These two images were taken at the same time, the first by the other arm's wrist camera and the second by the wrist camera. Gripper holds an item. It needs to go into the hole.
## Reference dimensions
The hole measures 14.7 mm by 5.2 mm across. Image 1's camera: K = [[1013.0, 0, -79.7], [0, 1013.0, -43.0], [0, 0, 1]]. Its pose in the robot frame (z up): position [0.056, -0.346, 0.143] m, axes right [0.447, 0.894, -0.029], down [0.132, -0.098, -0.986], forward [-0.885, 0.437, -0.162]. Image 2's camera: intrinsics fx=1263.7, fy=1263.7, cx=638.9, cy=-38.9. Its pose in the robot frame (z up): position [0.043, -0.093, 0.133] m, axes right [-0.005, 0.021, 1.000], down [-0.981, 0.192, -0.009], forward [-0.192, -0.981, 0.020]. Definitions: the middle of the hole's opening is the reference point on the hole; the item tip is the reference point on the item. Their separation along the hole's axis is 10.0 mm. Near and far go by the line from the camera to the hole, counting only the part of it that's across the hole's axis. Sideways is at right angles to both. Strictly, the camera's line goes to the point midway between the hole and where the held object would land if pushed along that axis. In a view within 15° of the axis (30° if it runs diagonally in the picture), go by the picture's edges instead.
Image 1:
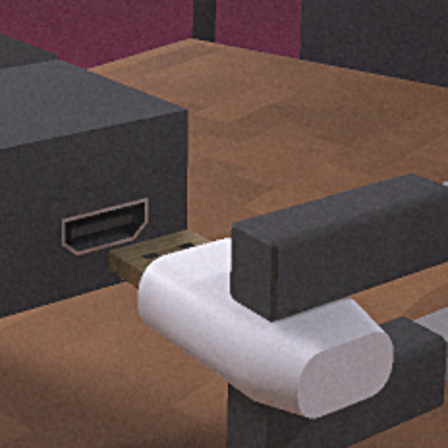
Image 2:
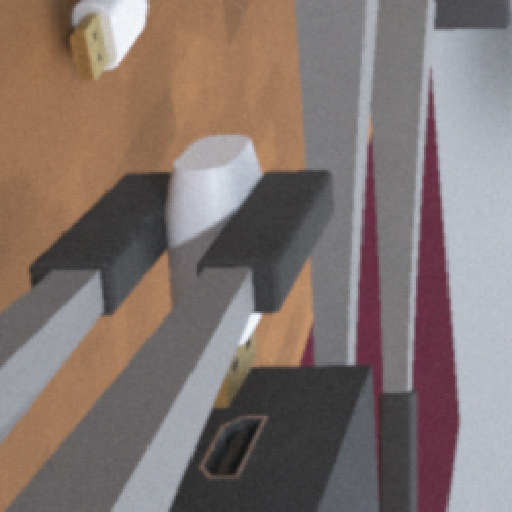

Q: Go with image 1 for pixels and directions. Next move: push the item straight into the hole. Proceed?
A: Yes. It's lined up and straight, so guide it straight in.
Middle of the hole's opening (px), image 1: (105, 227)
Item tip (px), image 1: (148, 254)
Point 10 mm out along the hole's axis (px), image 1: (148, 254)
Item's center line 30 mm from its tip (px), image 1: (316, 356)
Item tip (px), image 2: (227, 382)
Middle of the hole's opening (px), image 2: (232, 446)
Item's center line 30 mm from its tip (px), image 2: (214, 180)
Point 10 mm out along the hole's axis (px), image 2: (227, 382)
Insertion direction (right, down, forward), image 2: [0.01, 0.98, 0.19]
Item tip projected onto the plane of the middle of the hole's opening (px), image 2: (232, 446)
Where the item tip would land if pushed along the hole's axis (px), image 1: (105, 228)
